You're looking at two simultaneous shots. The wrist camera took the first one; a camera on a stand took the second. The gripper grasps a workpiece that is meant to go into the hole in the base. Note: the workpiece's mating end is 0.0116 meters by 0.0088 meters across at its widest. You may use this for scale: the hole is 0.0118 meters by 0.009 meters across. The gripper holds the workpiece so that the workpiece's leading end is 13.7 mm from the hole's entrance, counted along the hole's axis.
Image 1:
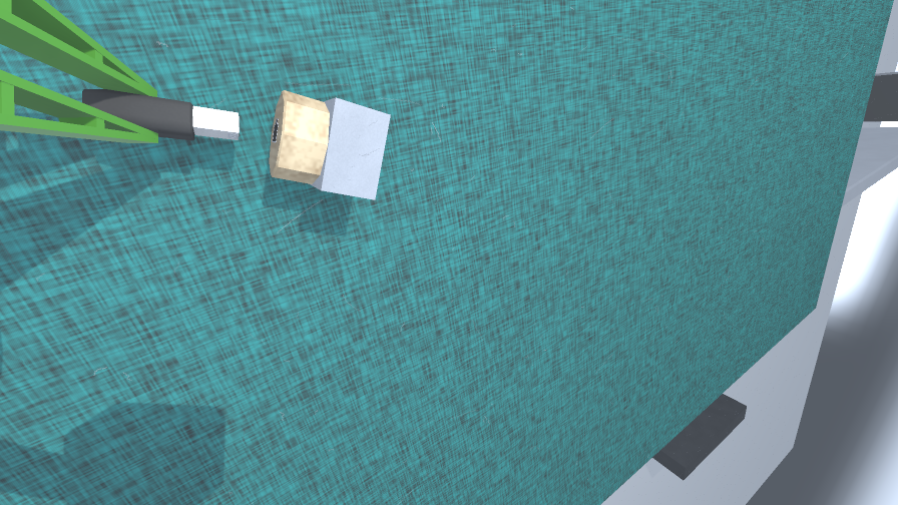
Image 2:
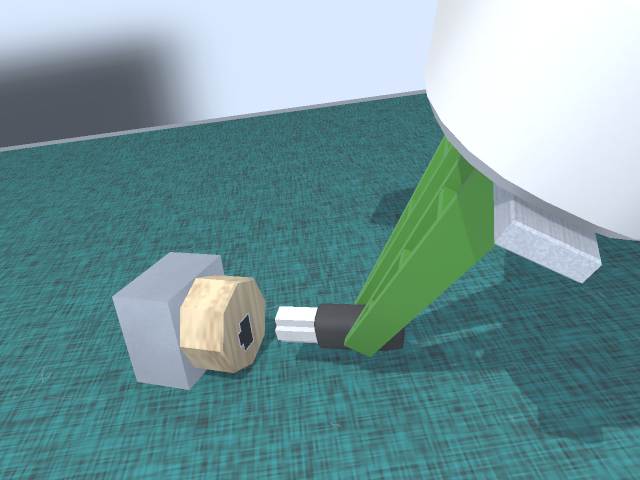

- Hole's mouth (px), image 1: (275, 133)
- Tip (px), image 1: (238, 128)
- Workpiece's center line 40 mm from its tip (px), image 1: (106, 110)
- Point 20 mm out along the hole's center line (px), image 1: (220, 119)
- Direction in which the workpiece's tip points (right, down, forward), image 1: [0.86, -0.02, 0.52]
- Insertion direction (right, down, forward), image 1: [0.83, 0.09, 0.54]
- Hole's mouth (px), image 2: (246, 332)
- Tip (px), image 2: (280, 324)
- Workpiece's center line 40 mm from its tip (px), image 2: (389, 328)
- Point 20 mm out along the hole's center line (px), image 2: (295, 337)
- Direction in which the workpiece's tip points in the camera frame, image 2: [-0.96, 0.00, 0.28]
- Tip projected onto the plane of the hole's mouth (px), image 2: (246, 320)
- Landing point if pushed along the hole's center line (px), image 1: (275, 137)
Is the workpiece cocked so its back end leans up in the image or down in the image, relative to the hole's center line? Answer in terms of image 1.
Down
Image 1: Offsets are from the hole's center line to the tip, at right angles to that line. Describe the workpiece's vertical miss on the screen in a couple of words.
Too far down
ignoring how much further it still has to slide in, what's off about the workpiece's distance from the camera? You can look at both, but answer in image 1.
it's too close
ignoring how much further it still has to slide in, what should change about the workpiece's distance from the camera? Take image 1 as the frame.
make it farther
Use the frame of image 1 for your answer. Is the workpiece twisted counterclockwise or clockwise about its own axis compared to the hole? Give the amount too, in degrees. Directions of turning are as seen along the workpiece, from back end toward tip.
Counterclockwise, 14.5 degrees
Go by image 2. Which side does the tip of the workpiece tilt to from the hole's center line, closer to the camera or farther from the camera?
Closer
